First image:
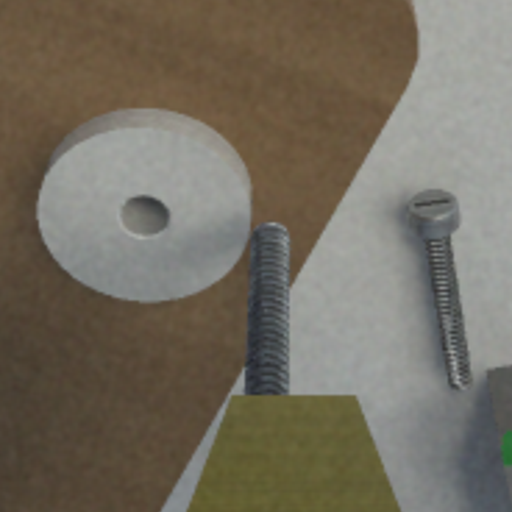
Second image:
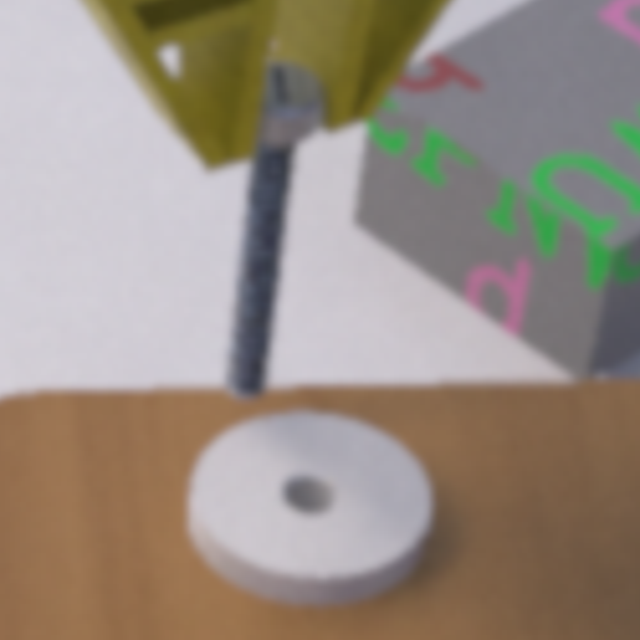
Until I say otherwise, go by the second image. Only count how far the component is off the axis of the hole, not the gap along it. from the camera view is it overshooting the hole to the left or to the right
to the left
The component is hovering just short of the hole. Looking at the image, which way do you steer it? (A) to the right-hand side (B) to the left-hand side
A
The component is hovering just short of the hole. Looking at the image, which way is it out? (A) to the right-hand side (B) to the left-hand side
B
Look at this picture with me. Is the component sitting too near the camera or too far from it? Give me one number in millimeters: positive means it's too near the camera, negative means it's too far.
-8.1 mm
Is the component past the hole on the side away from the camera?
Yes
